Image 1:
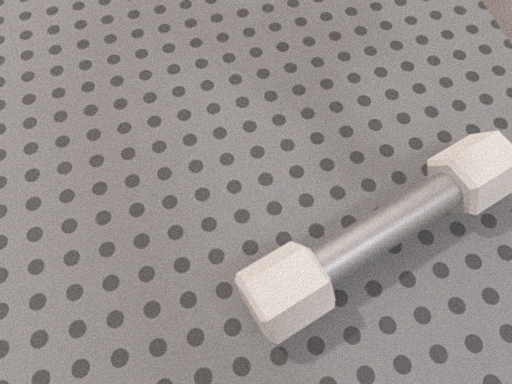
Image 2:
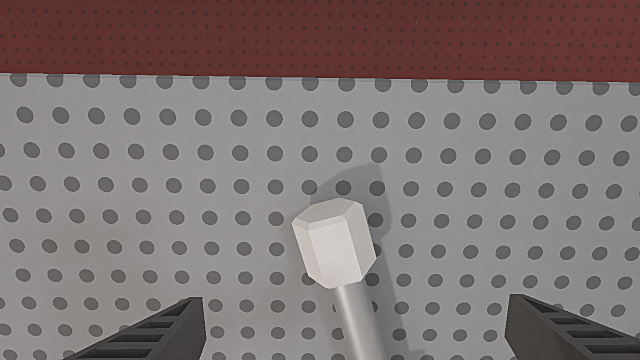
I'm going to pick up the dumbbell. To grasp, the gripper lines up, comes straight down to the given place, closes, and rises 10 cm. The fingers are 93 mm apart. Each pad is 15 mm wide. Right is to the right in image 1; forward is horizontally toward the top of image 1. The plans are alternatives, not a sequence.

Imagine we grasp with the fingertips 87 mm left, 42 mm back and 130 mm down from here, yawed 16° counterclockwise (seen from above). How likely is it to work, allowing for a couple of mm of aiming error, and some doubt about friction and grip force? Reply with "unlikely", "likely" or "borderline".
likely

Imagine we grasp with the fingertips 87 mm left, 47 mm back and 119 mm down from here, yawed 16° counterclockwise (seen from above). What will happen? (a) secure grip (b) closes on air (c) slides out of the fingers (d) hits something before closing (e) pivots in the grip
a

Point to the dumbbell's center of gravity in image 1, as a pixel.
[384, 228]

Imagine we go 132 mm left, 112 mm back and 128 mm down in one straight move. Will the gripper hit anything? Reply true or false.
true

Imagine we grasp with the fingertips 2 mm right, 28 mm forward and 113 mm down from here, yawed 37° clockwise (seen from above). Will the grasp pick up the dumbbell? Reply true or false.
false

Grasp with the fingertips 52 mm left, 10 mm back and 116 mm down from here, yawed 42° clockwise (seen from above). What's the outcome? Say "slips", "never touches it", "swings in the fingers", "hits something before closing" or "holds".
hits something before closing

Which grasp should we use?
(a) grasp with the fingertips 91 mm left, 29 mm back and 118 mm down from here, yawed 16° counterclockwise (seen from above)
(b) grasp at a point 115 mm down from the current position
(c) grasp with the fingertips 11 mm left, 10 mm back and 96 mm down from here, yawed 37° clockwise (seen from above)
(a)

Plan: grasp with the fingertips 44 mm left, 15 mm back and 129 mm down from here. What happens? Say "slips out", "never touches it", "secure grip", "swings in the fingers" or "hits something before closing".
swings in the fingers

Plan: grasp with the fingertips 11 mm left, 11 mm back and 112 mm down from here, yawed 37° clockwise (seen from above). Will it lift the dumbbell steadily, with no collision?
No.

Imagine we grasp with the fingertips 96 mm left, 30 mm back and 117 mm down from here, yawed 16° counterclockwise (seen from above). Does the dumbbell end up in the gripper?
Yes.
